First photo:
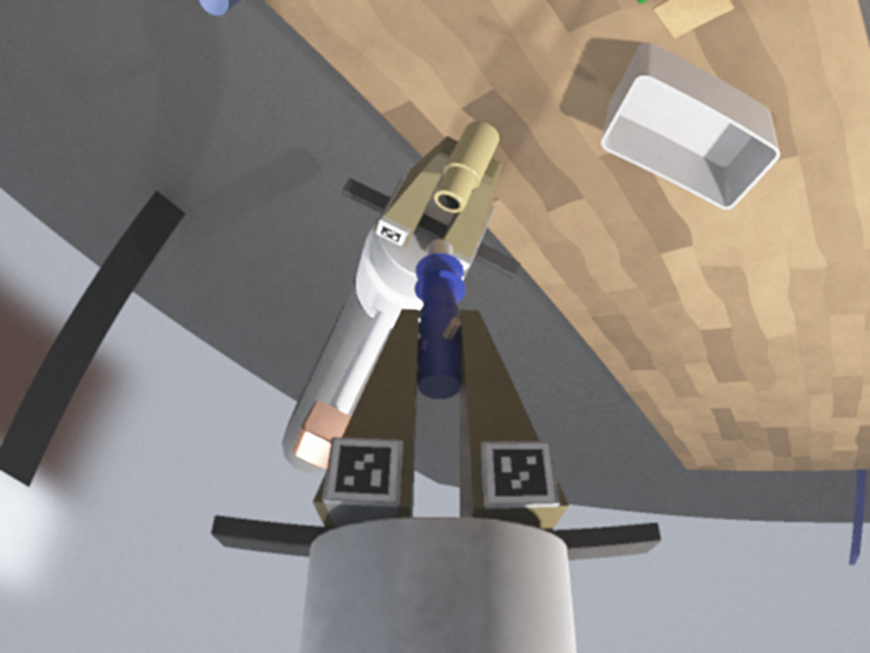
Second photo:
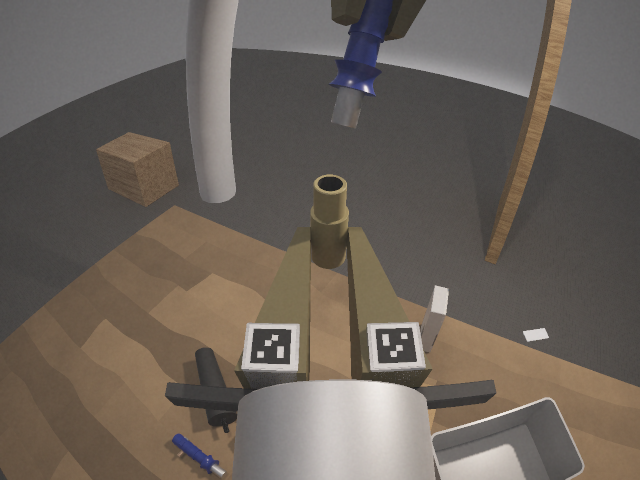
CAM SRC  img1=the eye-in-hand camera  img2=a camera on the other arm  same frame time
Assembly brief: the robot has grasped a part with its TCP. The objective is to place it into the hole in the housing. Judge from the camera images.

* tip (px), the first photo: [439, 248]
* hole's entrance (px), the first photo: [448, 202]
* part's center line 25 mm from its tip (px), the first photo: [439, 291]
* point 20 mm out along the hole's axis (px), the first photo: [431, 238]
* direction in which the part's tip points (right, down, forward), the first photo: [0.01, -0.74, 0.68]
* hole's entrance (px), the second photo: [330, 183]
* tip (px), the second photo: [343, 125]
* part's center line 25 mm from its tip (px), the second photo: [359, 63]
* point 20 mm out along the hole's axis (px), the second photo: [331, 141]
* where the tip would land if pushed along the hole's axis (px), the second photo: [341, 177]
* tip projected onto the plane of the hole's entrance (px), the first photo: [461, 202]
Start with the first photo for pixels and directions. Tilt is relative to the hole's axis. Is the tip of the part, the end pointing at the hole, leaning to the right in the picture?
No
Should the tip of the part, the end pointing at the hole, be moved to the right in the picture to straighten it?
Yes
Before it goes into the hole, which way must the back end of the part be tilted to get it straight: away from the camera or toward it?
The back end must be tilted 25.6° away from the camera.
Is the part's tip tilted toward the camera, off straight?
No.
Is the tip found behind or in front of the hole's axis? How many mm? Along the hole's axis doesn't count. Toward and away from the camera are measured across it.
4.1 mm in front
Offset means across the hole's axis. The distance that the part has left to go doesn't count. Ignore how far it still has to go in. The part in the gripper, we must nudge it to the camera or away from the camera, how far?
Away from the camera, 4.1 mm.
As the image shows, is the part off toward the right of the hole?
Yes
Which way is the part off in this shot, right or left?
It's off to the right.
